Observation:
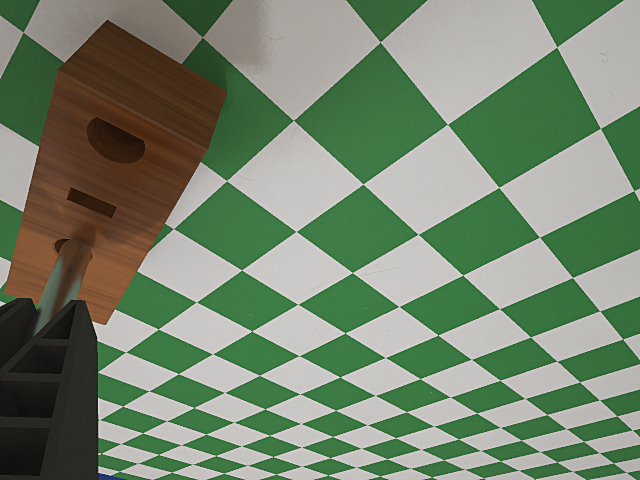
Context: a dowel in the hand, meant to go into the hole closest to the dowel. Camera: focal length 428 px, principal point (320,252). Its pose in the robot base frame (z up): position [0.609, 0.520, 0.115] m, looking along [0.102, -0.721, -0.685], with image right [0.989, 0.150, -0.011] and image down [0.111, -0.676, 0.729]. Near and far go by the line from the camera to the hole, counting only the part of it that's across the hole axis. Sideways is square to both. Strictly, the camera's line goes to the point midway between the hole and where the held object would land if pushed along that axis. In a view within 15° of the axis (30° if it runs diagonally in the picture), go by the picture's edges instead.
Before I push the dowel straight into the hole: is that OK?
Not yet. Tilt the dowel's back end 6° left and 5° away from the camera, pivoting on its leading end. Move the dowel 6 mm away from the camera. Then guide it straight in.

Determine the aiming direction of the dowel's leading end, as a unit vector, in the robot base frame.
[-0.14, -0.03, -0.99]

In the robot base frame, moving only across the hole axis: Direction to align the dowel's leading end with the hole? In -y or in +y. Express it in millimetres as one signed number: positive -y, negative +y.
+5

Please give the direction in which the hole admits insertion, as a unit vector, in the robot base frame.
[0.00, 0.00, -1.00]

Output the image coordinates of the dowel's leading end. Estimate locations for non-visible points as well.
(79,242)

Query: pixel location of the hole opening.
(72,252)

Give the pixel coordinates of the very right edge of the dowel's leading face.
(86,244)

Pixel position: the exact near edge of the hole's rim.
(78,242)

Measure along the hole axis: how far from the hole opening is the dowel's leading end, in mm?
0 mm

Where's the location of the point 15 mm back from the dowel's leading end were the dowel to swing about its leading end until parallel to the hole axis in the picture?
(57,283)

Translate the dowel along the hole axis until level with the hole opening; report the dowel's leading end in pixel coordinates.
(79,242)

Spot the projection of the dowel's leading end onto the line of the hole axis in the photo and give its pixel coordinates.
(72,252)
